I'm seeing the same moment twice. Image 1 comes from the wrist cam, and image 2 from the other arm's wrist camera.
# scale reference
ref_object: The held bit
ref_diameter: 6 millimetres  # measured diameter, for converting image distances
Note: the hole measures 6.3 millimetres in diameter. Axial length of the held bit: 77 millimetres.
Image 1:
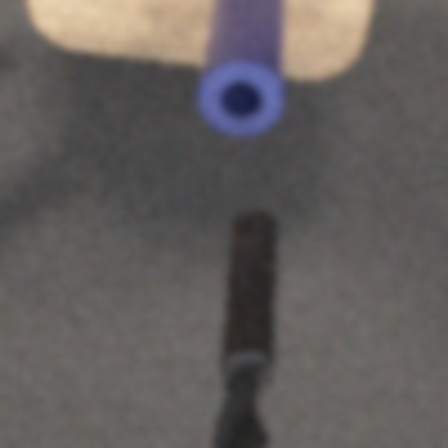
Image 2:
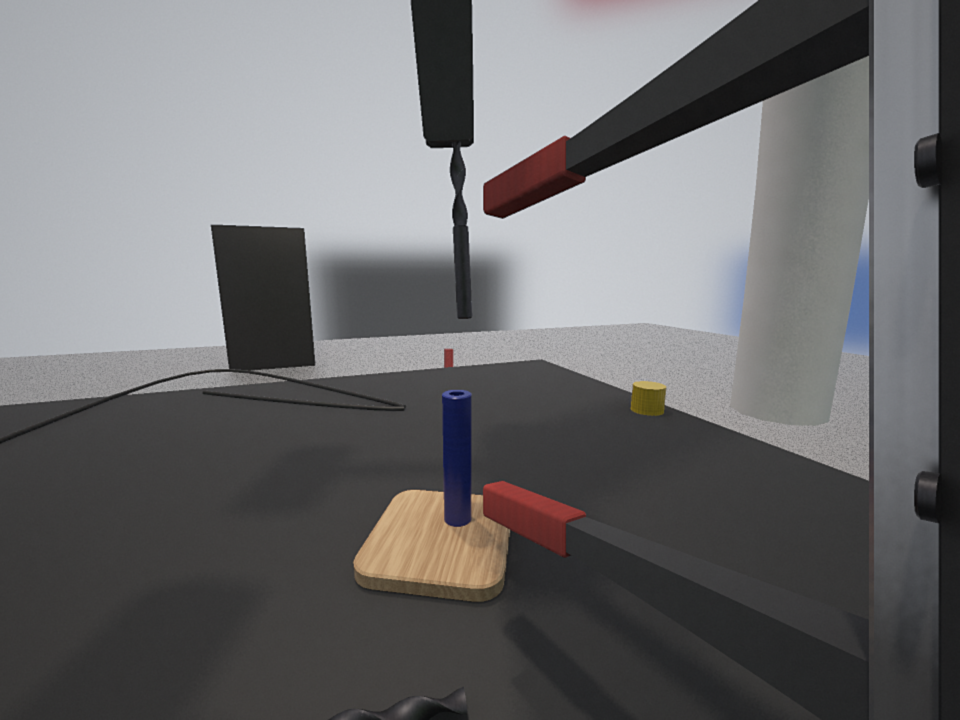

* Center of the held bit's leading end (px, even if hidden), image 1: (255, 227)
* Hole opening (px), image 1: (241, 100)
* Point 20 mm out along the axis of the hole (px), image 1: (235, 168)
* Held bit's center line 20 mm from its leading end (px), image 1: (250, 309)
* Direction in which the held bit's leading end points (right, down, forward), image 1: [0.00, -0.65, 0.76]
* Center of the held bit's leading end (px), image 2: (464, 318)
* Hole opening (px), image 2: (456, 393)
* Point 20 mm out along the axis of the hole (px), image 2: (456, 344)
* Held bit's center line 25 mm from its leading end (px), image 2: (461, 252)
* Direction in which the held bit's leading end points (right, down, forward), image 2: [0.04, 0.98, 0.21]
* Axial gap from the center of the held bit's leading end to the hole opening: 29.8 mm
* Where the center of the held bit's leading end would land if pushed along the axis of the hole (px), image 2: (465, 391)
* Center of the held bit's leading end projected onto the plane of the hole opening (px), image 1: (261, 120)
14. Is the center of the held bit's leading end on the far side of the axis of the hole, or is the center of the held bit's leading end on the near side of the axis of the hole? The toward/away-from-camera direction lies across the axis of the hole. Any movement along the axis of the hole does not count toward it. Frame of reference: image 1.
Far side
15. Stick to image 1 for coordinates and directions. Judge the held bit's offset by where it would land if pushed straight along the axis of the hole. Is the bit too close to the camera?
No.
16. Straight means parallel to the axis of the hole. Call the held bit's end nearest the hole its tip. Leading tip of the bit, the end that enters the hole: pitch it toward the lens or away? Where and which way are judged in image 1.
Toward the lens
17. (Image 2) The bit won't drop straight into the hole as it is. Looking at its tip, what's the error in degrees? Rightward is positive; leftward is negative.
+2°
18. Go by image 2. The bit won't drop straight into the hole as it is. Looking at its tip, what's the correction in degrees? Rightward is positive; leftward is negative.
-2°
